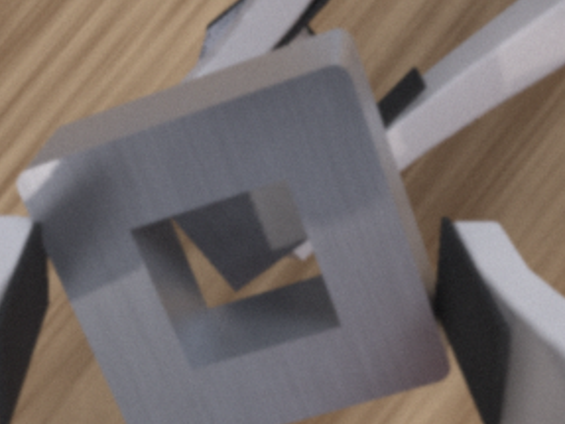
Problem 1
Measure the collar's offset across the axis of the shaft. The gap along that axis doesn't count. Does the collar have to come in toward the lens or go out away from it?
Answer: out
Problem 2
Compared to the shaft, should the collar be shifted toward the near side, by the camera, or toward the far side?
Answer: Toward the far side, 3 mm.
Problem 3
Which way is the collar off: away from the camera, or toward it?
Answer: toward
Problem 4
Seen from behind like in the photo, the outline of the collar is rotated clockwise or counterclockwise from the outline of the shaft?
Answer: clockwise
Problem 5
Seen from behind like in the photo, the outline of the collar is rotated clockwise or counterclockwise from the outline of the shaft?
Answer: clockwise
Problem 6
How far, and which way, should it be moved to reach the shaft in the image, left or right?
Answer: 1 mm left
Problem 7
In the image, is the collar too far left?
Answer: No
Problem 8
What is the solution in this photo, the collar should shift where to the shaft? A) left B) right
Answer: A
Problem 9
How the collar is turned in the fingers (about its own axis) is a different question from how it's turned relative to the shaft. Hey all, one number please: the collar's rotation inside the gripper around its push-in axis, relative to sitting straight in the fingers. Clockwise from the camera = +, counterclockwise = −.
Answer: -22°
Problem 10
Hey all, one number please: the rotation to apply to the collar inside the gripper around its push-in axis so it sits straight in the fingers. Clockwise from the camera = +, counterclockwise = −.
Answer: 22°
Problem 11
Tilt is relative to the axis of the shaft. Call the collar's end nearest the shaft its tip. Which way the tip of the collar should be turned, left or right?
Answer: It should be turned to the left.
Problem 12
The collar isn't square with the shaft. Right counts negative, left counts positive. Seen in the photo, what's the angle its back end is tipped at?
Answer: 3°
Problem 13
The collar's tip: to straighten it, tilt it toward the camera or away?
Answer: Away, by 2°.
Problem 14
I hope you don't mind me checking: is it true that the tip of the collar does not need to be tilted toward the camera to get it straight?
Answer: Yes
